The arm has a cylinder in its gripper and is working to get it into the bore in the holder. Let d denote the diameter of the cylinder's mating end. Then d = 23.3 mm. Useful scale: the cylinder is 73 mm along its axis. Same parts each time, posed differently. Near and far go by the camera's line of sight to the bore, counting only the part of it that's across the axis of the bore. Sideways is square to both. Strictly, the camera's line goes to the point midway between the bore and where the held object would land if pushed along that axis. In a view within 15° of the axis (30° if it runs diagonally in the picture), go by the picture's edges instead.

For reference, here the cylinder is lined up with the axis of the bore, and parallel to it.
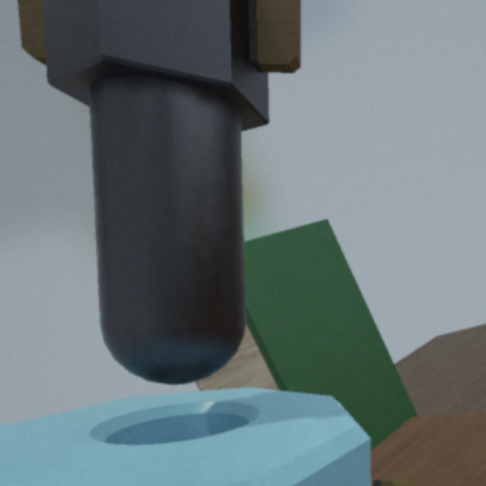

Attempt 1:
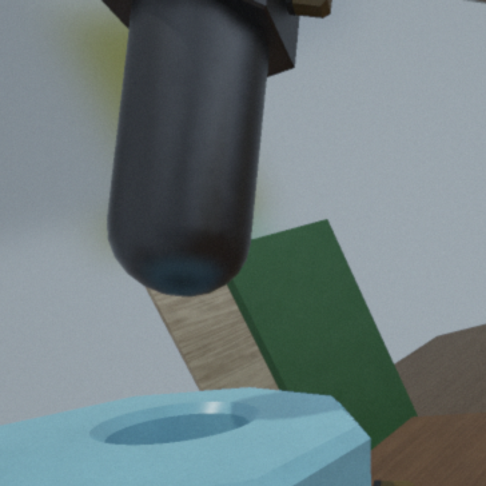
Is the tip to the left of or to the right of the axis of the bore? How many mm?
0.0 mm

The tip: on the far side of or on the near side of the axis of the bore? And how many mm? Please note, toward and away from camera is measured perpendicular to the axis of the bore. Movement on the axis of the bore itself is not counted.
0.0 mm

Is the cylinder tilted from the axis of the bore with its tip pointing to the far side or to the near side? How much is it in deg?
4° to the near side
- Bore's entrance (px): (181, 419)

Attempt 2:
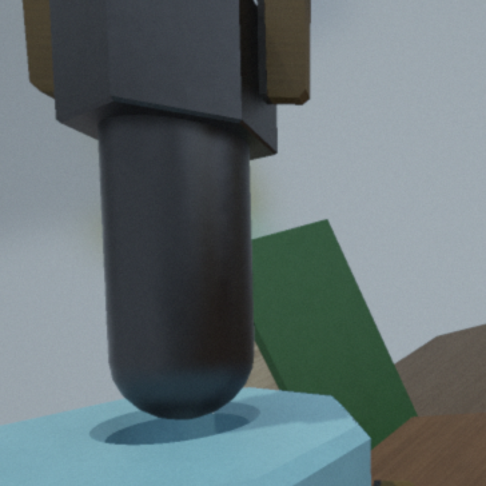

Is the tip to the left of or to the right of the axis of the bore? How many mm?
1.1 mm right

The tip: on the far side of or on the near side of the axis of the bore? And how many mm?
1.9 mm to the near side

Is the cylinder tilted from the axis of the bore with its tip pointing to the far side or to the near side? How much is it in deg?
0°
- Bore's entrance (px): (181, 419)

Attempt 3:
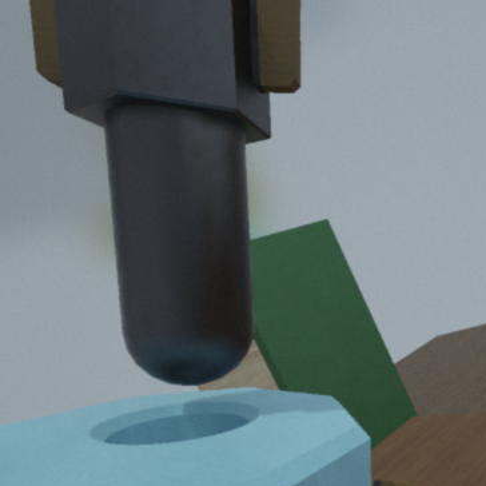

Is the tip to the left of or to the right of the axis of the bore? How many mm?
2.7 mm right

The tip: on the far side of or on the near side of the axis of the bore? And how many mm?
7.0 mm to the far side

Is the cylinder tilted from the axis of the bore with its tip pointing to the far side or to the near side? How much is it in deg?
3° to the far side
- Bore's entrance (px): (181, 419)

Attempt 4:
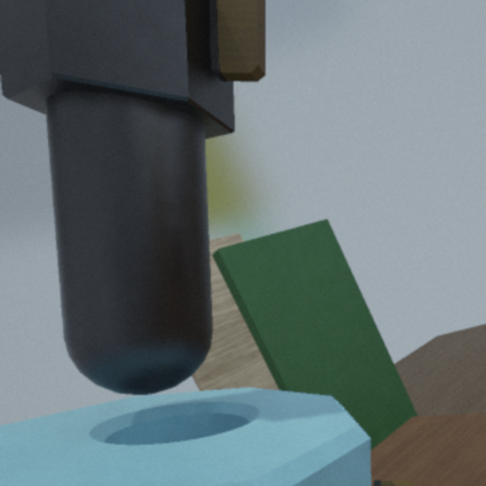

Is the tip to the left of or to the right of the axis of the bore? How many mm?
5.3 mm left

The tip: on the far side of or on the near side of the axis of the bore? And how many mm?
4.7 mm to the far side

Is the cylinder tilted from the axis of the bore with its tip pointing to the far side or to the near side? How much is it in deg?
3° to the far side
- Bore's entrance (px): (181, 419)

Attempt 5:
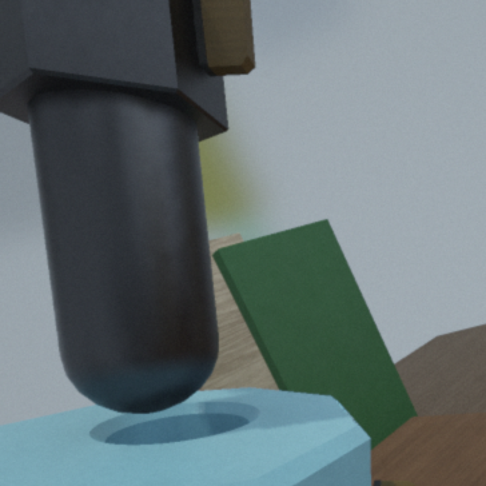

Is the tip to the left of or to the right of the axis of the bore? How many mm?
4.3 mm left

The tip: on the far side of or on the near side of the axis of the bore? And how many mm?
2.9 mm to the near side
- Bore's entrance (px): (181, 419)

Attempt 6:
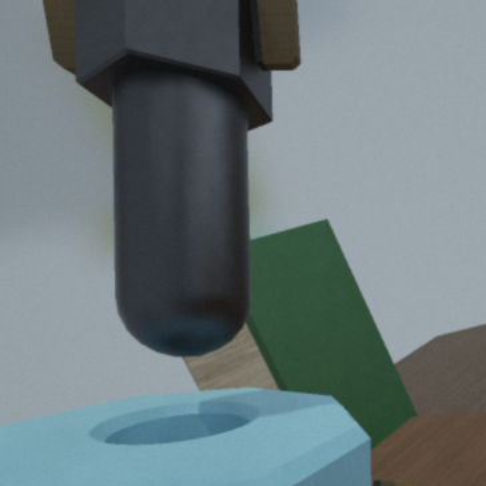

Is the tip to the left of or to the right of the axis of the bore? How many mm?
1.5 mm right

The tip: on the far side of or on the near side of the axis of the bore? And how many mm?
3.9 mm to the far side

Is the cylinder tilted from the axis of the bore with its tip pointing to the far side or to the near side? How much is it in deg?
6° to the near side
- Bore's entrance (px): (181, 419)

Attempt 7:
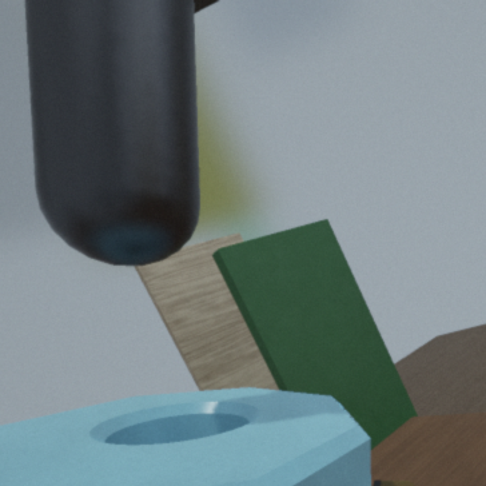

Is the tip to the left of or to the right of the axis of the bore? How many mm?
7.4 mm left

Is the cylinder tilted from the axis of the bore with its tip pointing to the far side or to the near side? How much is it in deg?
0°
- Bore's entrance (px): (181, 419)
